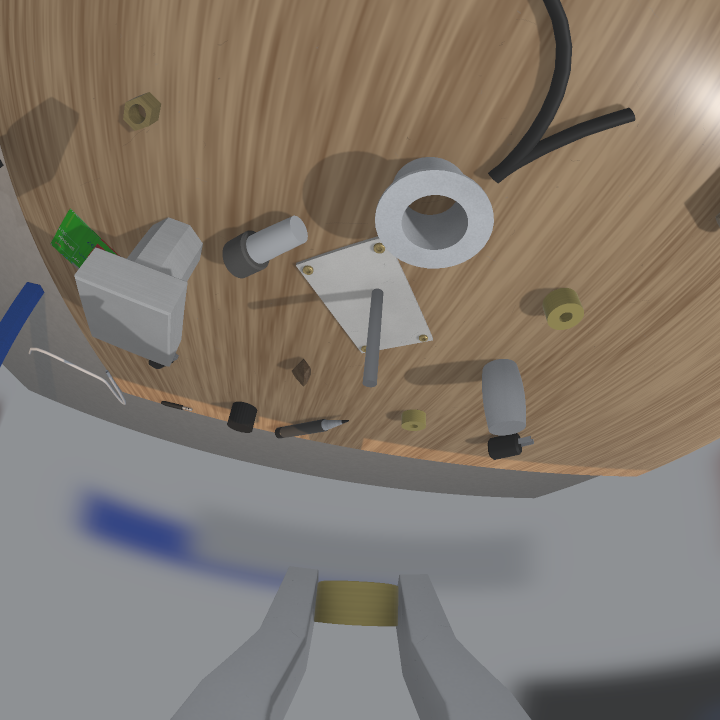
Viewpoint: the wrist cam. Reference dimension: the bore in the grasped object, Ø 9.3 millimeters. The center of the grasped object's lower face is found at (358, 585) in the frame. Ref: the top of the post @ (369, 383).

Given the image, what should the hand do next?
Tilt the grasped object's rear end 2° to the left and 11° away from the viewer, pivoting on its leading end. Move the grasped object 2.8 mm to the left and 29.8 mm away from the viewer. Then guide it straight on.

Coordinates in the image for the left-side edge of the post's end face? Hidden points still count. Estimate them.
(362, 383)

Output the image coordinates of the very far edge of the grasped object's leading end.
(357, 589)

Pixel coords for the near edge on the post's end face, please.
(369, 380)

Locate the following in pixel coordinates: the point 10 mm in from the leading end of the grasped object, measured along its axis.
(356, 615)

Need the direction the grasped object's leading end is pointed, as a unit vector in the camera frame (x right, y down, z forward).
[0.05, -0.71, 0.70]

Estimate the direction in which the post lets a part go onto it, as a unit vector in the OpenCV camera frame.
[0.09, -0.83, 0.55]

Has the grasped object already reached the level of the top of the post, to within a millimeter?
No

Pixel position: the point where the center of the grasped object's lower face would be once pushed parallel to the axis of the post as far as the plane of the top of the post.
(378, 349)
